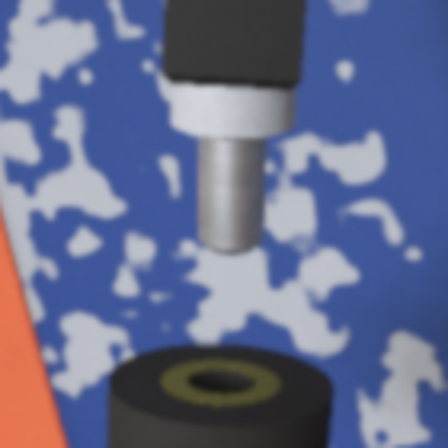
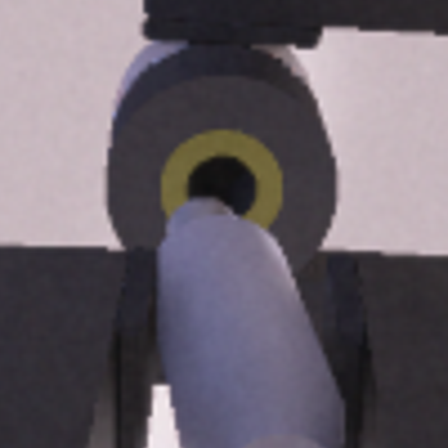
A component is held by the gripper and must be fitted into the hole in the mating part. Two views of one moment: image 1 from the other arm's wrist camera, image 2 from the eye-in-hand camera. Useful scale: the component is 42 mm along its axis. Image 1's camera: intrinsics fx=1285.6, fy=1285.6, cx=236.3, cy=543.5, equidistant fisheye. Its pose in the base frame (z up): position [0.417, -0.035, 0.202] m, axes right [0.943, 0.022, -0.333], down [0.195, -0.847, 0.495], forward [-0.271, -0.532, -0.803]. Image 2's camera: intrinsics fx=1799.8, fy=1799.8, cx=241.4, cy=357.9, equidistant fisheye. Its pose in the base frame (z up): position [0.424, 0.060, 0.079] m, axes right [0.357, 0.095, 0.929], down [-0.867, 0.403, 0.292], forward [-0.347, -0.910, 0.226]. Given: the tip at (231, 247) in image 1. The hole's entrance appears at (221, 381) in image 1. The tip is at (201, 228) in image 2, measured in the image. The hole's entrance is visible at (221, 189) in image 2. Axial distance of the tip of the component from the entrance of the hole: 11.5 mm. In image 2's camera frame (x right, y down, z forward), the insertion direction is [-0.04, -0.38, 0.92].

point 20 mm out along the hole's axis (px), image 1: (230, 153)
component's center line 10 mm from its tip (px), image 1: (233, 133)
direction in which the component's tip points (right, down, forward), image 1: [-0.02, 0.83, 0.56]
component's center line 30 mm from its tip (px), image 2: (252, 395)
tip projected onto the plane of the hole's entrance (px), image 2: (199, 184)
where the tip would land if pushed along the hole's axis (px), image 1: (225, 374)
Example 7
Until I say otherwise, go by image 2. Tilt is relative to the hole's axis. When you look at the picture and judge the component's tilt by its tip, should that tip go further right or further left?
The tip should go further right.
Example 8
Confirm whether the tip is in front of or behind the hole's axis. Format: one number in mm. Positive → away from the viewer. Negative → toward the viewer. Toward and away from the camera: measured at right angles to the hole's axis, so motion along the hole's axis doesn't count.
-0.5
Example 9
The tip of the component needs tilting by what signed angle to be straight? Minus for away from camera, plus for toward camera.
-2°
